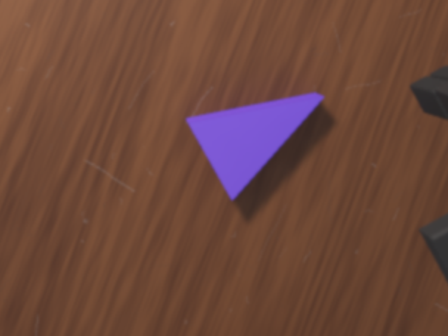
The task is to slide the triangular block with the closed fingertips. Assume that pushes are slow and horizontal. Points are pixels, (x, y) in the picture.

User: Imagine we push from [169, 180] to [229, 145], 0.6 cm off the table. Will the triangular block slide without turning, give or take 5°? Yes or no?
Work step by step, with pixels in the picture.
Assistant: In the picture, it goes mostly right.
The center of mass is at [245, 137].
The push's line passes through the center of mass.
Pushing right, through the center of mass, slides it with almost no turn.
Answer: Yes
